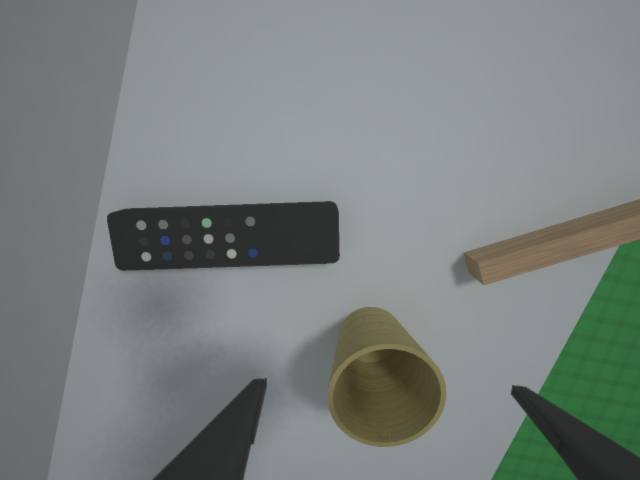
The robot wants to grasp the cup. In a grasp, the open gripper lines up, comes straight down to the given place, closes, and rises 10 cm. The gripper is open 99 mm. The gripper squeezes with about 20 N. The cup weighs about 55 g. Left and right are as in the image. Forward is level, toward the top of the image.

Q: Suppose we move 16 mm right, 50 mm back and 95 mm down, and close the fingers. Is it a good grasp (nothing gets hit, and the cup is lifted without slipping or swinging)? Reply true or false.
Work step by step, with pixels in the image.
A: Open fingertips: [311, 360] and [453, 364]
Their height above the table: 53 mm
Way in: clear.
The fingers overlap it by 26 mm from their tips.
Width at the pads: 72 mm
Once gripped, the pads press on it about 10° from head-on.
Weight: about 55 g
Center of mass: [376, 360], 8 mm horizontally from the middle of where it's gripped
The pads can hold that.
Answer: true
